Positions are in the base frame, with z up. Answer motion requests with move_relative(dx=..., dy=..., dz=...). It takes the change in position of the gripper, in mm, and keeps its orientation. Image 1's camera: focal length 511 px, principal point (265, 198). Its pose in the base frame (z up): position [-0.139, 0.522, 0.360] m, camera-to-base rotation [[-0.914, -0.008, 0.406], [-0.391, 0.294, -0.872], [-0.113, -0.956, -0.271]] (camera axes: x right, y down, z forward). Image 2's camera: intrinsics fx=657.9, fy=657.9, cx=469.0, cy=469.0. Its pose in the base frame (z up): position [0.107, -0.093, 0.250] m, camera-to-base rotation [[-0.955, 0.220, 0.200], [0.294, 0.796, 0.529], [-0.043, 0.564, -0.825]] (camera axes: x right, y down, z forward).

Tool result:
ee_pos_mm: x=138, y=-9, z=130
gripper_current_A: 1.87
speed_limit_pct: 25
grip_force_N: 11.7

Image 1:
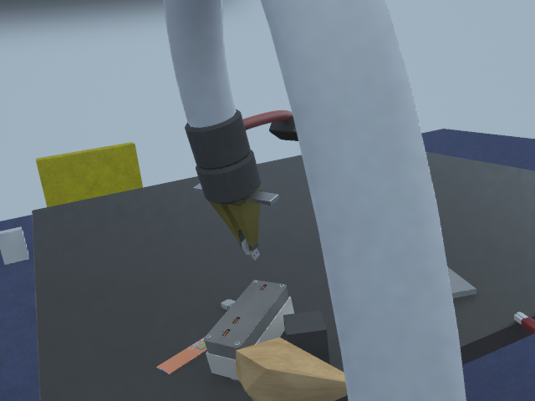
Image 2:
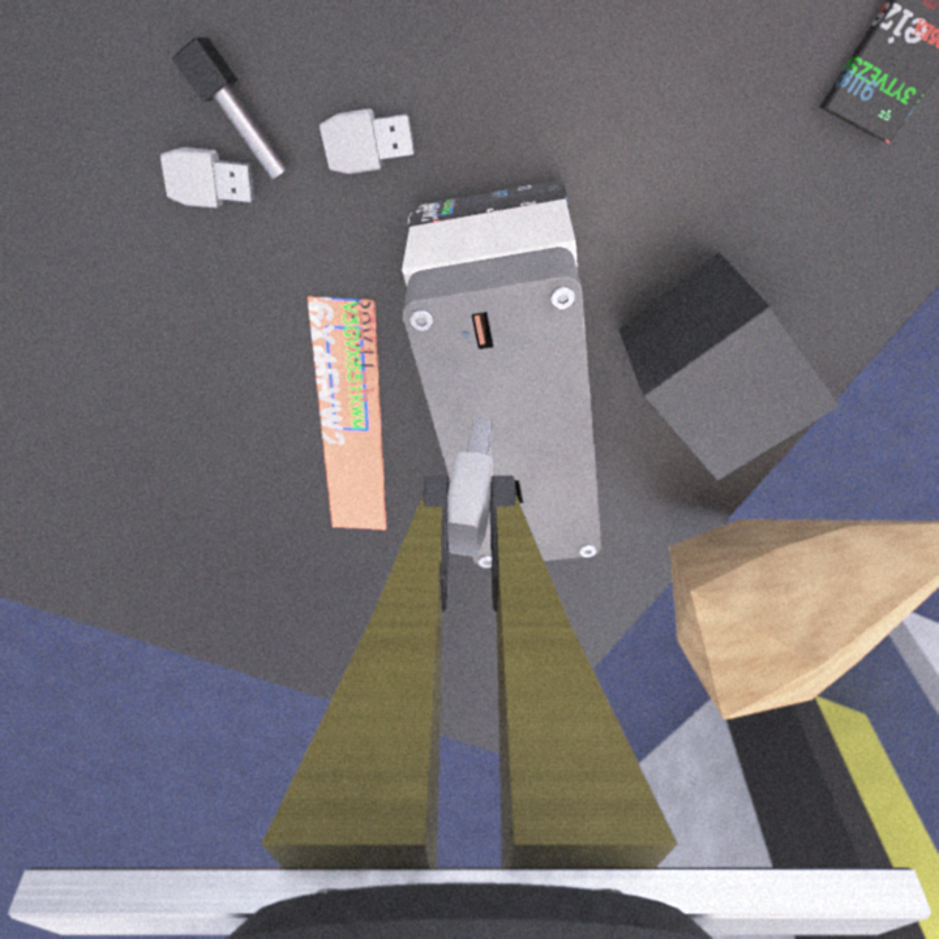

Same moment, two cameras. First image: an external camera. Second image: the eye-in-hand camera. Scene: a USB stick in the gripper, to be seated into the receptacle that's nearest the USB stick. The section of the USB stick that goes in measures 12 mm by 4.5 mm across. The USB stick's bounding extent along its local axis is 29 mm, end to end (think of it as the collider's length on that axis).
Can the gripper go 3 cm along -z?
move_relative(dx=0, dy=0, dz=-30)
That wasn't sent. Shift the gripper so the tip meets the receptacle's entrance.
move_relative(dx=-1, dy=-8, dz=-45)
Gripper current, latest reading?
1.87 A
